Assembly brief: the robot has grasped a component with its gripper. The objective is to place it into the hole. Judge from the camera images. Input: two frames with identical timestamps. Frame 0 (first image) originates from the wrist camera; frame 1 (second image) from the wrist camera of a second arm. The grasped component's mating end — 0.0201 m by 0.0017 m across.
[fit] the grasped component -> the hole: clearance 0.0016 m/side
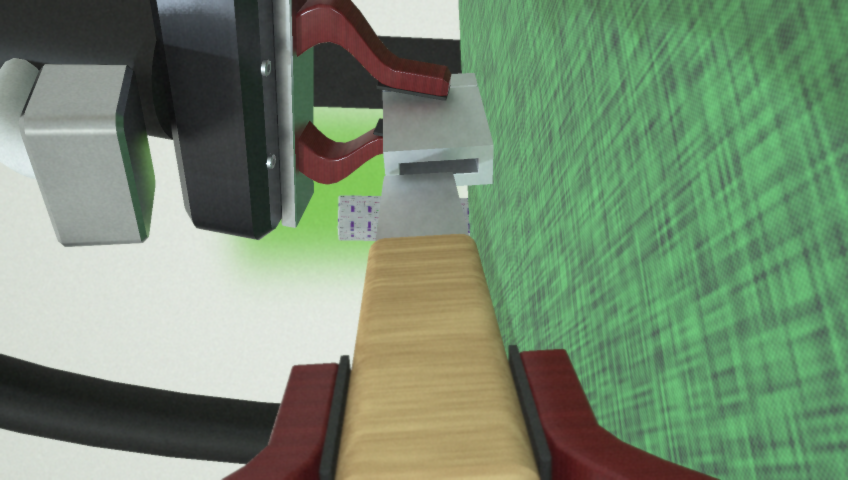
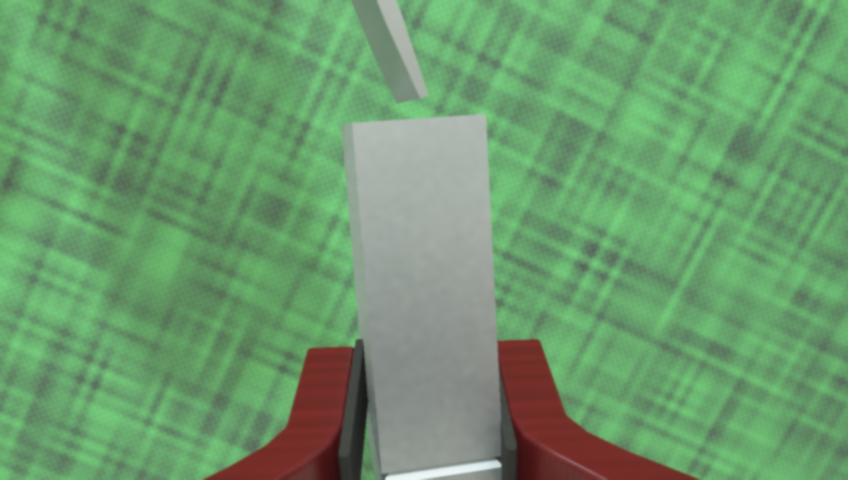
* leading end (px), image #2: (410, 100)
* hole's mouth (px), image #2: (400, 120)
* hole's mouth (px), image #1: (439, 168)

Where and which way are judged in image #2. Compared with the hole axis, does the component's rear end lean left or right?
left

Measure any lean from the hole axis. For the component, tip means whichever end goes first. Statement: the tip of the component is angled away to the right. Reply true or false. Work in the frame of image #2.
true
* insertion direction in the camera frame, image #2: [0.07, 0.98, 0.17]
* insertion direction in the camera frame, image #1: [-0.06, -0.63, 0.78]
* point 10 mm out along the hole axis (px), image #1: (441, 187)
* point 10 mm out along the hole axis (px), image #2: (394, 37)

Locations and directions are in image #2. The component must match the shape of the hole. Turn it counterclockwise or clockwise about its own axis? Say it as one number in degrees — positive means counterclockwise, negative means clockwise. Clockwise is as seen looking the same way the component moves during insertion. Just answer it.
0

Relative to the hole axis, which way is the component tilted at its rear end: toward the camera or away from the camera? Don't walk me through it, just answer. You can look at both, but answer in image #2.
toward

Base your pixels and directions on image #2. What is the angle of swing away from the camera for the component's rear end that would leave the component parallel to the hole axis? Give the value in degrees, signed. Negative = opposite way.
3
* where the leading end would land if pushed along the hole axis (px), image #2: (411, 119)

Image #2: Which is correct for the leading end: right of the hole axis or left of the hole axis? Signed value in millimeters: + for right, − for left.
1.3

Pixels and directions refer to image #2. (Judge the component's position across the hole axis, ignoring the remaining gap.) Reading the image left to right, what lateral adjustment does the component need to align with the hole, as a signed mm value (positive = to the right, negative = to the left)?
-1.3 mm
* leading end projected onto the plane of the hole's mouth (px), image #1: (418, 171)
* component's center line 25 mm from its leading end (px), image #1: (420, 201)

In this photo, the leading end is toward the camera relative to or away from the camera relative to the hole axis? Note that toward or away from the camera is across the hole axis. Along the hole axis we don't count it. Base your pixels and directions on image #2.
toward

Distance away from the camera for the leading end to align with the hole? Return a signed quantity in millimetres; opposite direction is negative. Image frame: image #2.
6.1
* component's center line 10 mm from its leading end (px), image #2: (376, 14)
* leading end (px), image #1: (418, 175)
